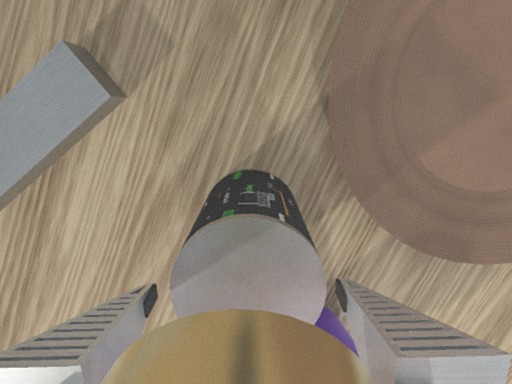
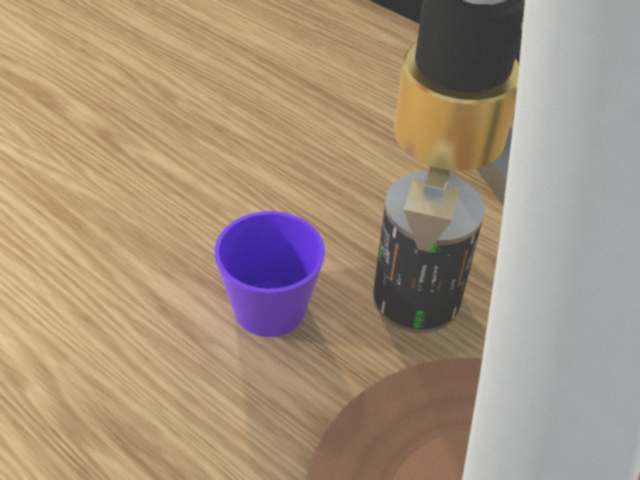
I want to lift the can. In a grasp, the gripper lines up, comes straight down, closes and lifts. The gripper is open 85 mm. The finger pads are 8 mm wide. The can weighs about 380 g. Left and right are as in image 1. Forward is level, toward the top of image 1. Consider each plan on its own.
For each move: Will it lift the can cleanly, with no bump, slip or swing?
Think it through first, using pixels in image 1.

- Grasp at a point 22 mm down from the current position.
Open fingertips: (169, 267) and (325, 263)
Their height above the table: 86 mm
Way in: clear.
The fingers overlap it by 24 mm from their tips.
Width at the pads: 73 mm
Once gripped, the pads press on it head-on.
Weight: about 380 g
Center of mass: (249, 242), 2 mm horizontally from the middle of where it's gripped
The pads can hold that.
Answer: Yes.

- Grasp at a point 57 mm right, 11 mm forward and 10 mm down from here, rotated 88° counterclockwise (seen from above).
Open fingertips: (353, 329) and (369, 173)
Their height above the table: 98 mm
Way in: clear.
Between the pads: nothing. They close 15 mm to the side of it.
Answer: No.

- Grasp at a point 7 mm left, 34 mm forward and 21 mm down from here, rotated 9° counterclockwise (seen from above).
Open fingertips: (153, 220) and (315, 191)
Their height above the table: 87 mm
Way in: clear.
The fingers overlap it by 23 mm from their tips.
They meet a corner or a slope.
That's too steep for friction to hold.
Answer: No.

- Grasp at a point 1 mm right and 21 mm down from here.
Open fingertips: (170, 268) and (327, 264)
Their height above the table: 87 mm
Way in: clear.
The fingers overlap it by 23 mm from their tips.
Width at the pads: 73 mm
Once gripped, the pads press on it head-on.
Weight: about 380 g
Center of mass: (249, 242), 0 mm horizontally from the middle of where it's gripped
The pads can hold that.
Answer: Yes.

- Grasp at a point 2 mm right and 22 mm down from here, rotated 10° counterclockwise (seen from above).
Open fingertips: (176, 280) and (329, 251)
Their height above the table: 86 mm
Way in: clear.
The fingers overlap it by 24 mm from their tips.
Width at the pads: 73 mm
Once gripped, the pads press on it head-on.
Weight: about 380 g
Center of mass: (249, 242), 1 mm horizontally from the middle of where it's gripped
The pads can hold that.
Answer: Yes.

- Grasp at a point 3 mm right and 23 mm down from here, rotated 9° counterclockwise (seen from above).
Open fingertips: (177, 276) and (329, 251)
Their height above the table: 85 mm
Way in: clear.
The fingers overlap it by 25 mm from their tips.
Width at the pads: 73 mm
Once gripped, the pads press on it head-on.
Weight: about 380 g
Center of mass: (249, 242), 1 mm horizontally from the middle of where it's gripped
The pads can hold that.
Answer: Yes.
